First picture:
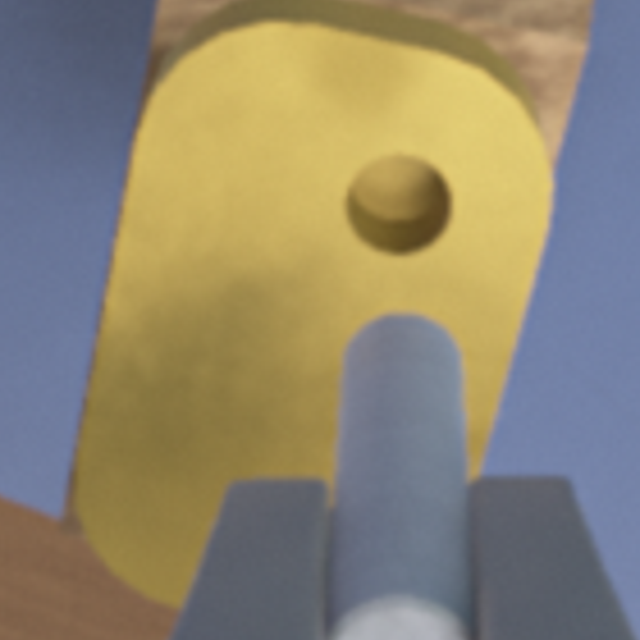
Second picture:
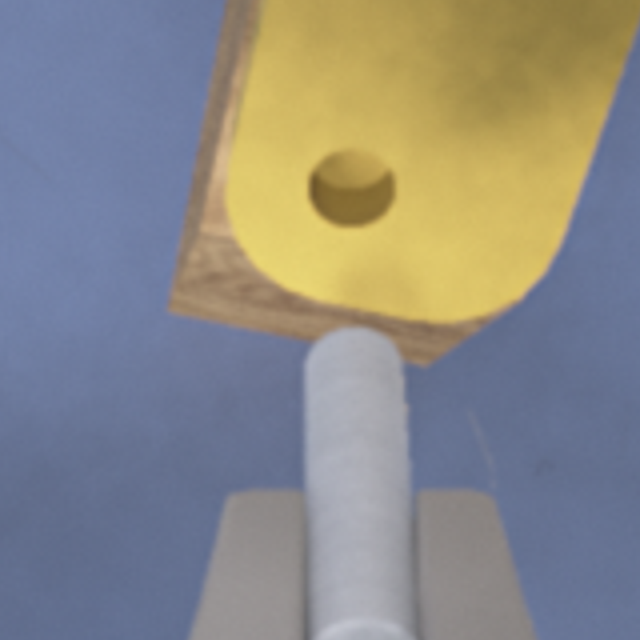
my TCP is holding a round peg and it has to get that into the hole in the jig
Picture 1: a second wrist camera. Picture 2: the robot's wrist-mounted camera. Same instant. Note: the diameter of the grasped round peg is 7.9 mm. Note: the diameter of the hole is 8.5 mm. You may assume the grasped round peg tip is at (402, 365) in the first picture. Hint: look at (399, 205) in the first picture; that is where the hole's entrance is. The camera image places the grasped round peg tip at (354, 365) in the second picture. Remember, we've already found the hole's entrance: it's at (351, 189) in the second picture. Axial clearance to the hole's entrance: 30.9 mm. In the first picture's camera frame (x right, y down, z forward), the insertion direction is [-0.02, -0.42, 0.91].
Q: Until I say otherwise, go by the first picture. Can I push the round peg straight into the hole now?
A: Yes. It's lined up and straight, so guide it straight in.
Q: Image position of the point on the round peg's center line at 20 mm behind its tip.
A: (401, 508)
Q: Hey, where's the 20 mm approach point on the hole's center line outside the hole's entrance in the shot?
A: (400, 301)
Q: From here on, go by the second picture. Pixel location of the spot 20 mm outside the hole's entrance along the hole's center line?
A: (353, 297)
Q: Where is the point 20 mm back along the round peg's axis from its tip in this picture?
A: (358, 512)
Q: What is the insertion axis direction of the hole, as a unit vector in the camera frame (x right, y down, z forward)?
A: [0.00, -0.61, 0.79]
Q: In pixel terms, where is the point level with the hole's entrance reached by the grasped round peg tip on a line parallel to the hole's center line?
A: (351, 189)
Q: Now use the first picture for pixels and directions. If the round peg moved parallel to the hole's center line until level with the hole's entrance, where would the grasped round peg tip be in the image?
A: (399, 205)
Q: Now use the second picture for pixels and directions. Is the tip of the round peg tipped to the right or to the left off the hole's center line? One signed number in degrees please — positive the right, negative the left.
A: -1
